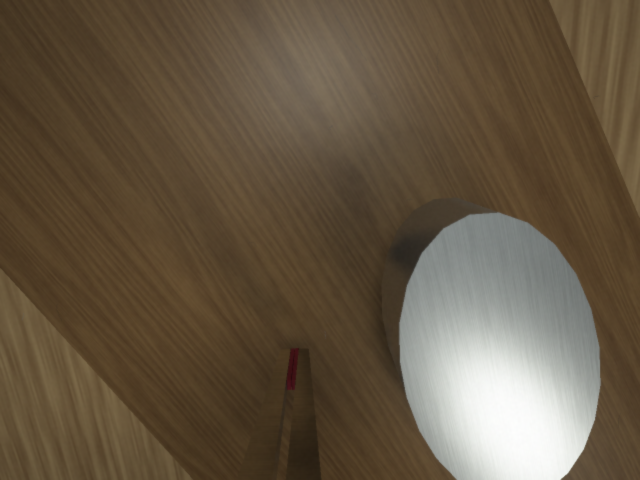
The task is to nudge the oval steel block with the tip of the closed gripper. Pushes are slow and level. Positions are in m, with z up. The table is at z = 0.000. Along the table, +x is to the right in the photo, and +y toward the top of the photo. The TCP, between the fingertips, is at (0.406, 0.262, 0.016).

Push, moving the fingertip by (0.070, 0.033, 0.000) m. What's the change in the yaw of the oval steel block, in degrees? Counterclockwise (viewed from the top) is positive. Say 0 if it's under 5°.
-27

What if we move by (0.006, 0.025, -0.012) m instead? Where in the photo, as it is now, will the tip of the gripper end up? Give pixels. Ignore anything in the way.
(307, 293)

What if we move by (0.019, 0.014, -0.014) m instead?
(334, 311)
